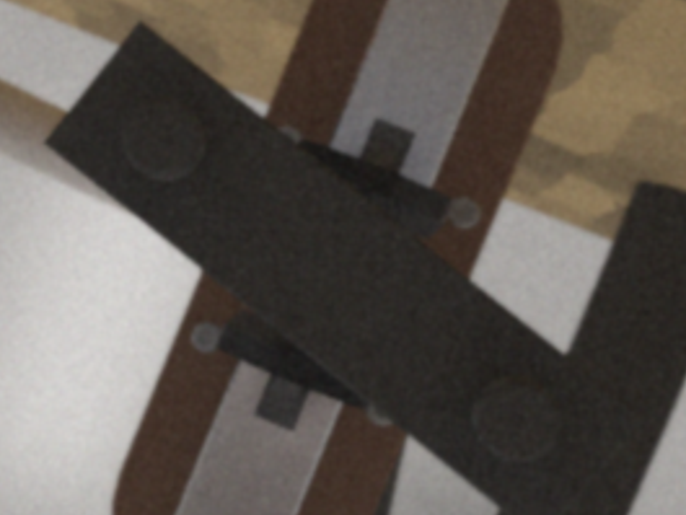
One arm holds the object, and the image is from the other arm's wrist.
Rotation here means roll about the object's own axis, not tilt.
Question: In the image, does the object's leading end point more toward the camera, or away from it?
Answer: toward
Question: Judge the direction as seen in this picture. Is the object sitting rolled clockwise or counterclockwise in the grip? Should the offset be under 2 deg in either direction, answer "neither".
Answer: clockwise
